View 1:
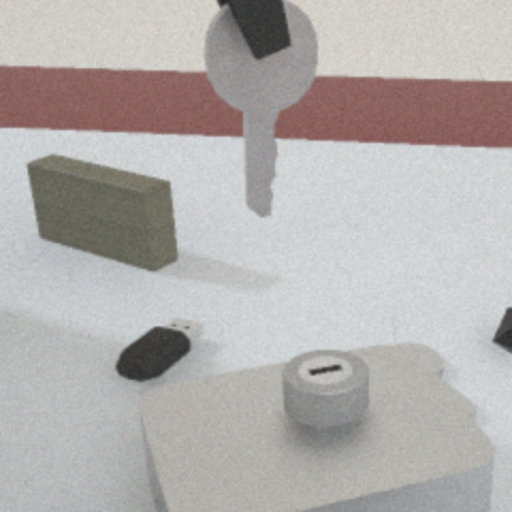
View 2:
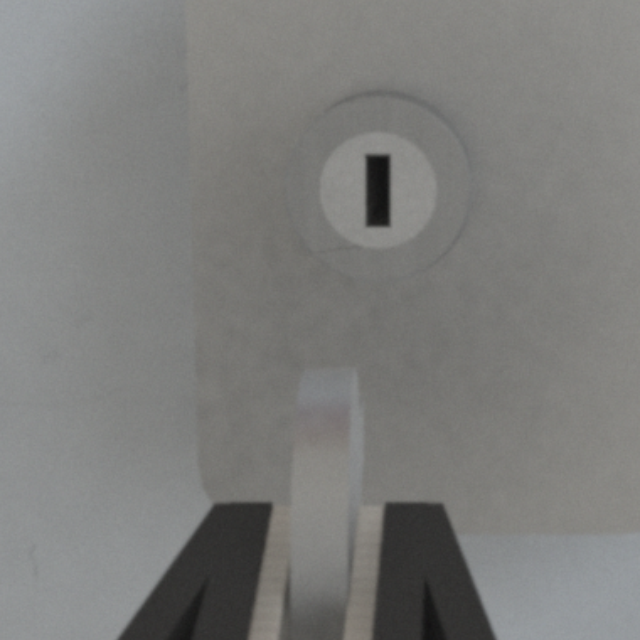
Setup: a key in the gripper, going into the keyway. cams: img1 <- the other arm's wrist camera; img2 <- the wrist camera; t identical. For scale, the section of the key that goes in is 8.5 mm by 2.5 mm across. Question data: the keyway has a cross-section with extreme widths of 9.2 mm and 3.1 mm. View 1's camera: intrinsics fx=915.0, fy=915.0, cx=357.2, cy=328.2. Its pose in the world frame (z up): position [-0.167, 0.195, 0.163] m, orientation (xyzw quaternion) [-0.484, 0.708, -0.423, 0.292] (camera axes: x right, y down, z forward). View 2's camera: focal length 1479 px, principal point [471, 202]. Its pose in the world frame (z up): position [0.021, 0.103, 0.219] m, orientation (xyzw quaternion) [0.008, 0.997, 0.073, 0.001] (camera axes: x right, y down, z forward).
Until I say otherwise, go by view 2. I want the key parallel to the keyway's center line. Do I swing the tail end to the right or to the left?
left
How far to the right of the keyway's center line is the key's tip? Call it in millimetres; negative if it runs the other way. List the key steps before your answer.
Tip at [350, 409], keyway at [378, 190]
Gap along the axis ≈ 46.2 mm
Pushed straight in, it lands at [380, 304]
Its miss has a component of 1.3 px to the right
Scale that way ≈ 8.04 px/mm
Offset = 1.3 / 8.04 = 0.2 mm
So: +0.2
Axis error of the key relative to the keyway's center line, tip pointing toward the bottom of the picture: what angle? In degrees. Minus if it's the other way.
+2
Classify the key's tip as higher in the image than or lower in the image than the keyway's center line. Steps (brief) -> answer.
Tip at [350, 409], keyway at [378, 190]
Gap along the axis ≈ 46.2 mm
Pushed straight in, it lands at [380, 304]
Its miss has a component of 113.9 px toward the bottom of the picture
Scale that way ≈ 7.92 px/mm
Offset = 113.9 / 7.92 = 14.4 mm
So: lower
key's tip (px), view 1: [264, 215]
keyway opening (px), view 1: [325, 370]
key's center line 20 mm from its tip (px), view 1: [263, 133]
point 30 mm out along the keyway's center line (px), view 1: [322, 267]
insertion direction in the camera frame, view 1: [0.01, 0.88, 0.47]
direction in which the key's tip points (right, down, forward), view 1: [-0.04, 0.87, 0.50]
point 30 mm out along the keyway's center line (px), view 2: [360, 230]
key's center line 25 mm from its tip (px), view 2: [338, 493]
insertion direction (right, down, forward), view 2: [0.00, -0.15, 0.99]
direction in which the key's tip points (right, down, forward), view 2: [-0.04, -0.12, 0.99]
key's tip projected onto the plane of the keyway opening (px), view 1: [273, 380]
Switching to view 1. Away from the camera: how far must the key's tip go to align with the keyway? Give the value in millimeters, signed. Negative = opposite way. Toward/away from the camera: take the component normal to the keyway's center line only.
+4.1
